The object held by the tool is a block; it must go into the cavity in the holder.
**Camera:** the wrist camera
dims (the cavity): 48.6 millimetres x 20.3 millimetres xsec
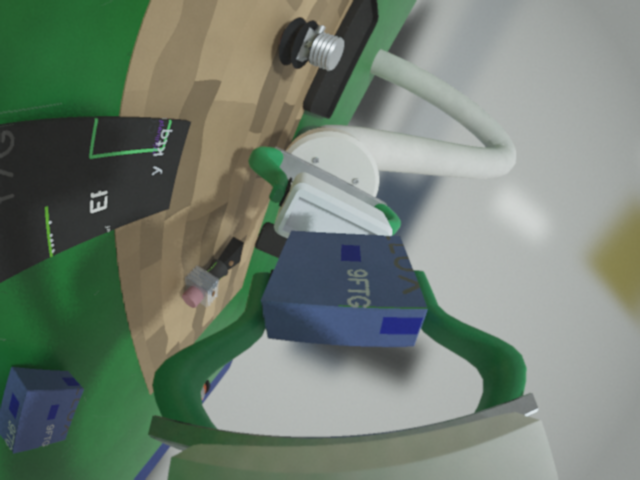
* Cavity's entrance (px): [333, 233]
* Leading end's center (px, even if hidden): [344, 249]
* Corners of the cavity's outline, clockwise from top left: [299, 196], [383, 237], [362, 265], [281, 229]
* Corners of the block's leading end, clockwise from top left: [292, 231], [398, 236], [393, 266], [293, 261]
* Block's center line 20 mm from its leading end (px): [344, 278]
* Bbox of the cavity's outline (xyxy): [281, 196, 383, 265]
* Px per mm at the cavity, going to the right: 2.0
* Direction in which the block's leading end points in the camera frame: [0.09, -0.45, 0.89]
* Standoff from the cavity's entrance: 0.0262 m
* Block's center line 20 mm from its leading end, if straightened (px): [350, 281]
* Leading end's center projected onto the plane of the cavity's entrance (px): [339, 220]

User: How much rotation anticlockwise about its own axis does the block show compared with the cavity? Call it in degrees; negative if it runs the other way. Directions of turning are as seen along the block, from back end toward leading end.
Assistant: 28

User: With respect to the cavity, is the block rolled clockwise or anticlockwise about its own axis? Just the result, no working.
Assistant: Anticlockwise

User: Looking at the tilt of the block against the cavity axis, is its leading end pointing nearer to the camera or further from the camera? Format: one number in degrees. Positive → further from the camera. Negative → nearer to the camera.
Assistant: 5

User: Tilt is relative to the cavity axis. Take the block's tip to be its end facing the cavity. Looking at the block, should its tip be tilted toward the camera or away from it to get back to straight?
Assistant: toward

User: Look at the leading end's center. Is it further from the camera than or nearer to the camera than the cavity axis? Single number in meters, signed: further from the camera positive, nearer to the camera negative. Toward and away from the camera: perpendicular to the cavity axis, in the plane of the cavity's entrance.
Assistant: -0.0072

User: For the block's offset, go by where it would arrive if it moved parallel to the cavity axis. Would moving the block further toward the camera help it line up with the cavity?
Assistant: No

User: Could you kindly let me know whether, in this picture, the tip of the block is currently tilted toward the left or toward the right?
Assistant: The tip is tilted toward the right.

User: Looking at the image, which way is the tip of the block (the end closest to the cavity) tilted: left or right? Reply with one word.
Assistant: right

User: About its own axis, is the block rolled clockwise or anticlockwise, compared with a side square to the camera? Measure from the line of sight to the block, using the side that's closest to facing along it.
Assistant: Clockwise
